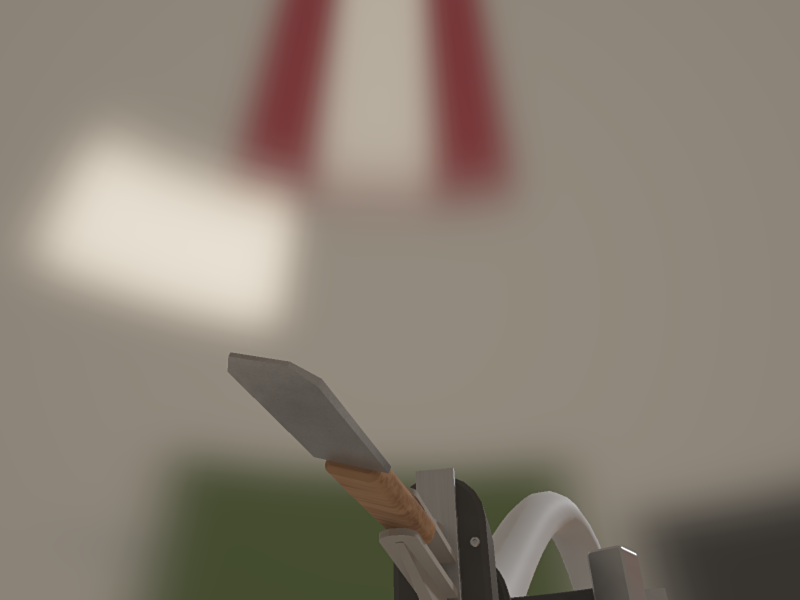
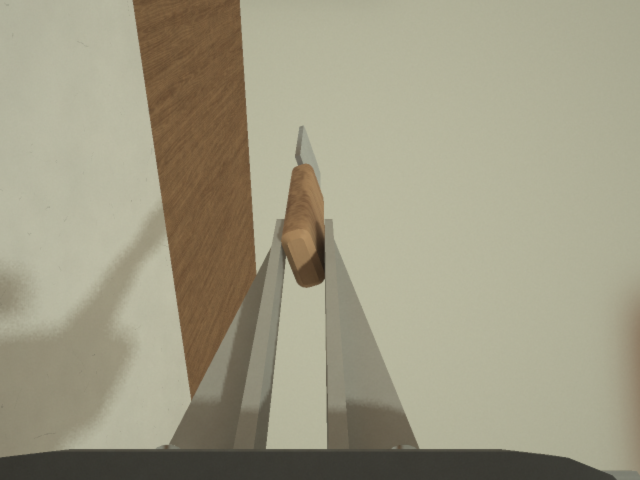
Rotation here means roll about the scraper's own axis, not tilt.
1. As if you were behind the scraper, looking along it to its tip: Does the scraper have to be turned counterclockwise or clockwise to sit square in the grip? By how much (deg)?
19° clockwise
